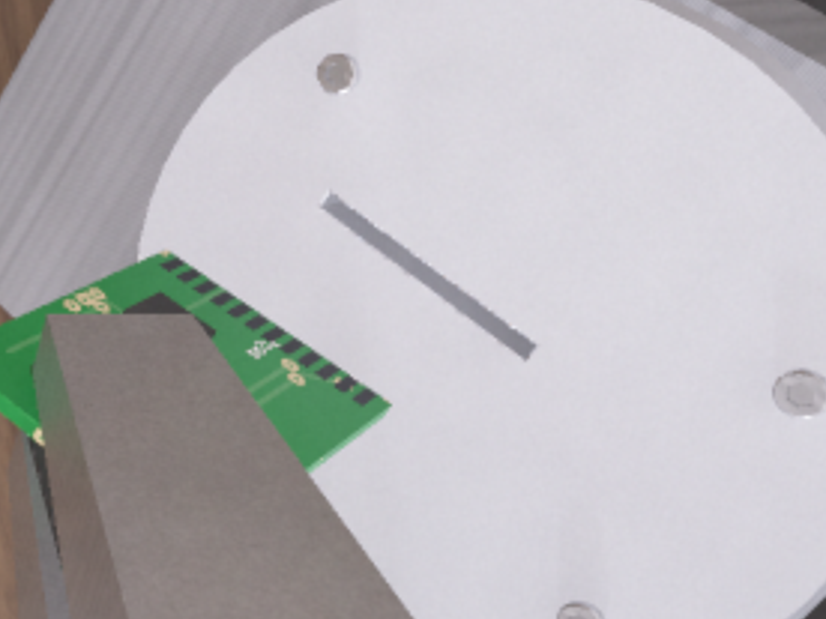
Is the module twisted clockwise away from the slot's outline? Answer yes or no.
No
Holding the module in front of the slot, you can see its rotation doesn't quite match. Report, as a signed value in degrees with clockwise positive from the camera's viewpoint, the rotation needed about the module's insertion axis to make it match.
+3 degrees
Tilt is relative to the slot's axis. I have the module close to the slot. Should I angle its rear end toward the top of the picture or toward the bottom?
Top
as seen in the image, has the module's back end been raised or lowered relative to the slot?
it's been lowered.
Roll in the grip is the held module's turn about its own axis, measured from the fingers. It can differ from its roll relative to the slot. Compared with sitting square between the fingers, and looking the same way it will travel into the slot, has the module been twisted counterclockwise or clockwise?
clockwise
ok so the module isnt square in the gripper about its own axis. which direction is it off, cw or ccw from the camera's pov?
cw
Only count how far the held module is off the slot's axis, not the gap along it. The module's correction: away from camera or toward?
Toward the camera.
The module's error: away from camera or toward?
Away from the camera.
